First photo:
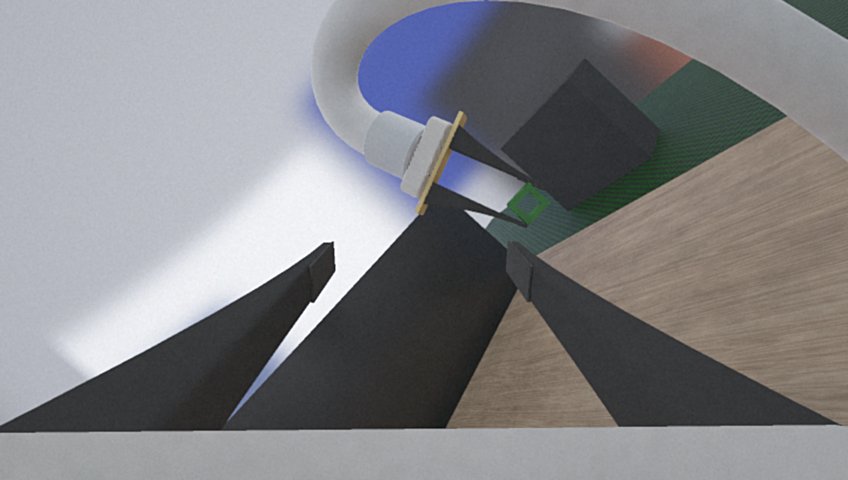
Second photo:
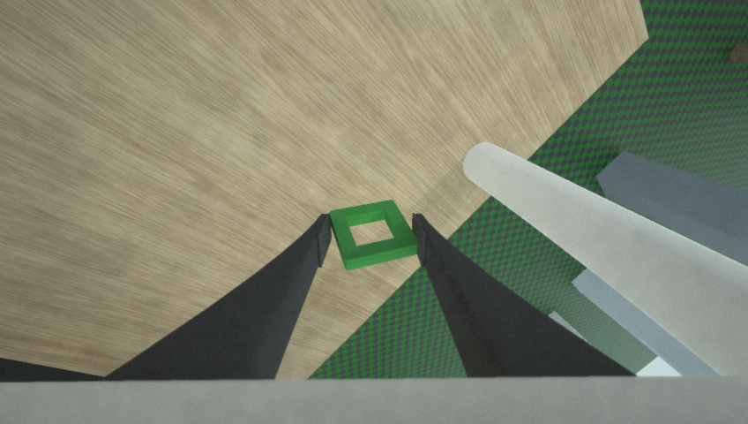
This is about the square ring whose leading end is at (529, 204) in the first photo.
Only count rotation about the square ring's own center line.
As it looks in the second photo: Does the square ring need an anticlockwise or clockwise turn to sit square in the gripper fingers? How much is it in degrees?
clockwise, 18°

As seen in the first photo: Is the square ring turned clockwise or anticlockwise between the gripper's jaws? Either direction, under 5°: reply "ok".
clockwise

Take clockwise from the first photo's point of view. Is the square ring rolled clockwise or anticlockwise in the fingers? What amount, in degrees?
clockwise, 18°

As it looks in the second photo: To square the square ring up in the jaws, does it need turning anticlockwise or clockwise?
clockwise

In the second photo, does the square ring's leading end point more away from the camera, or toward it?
away
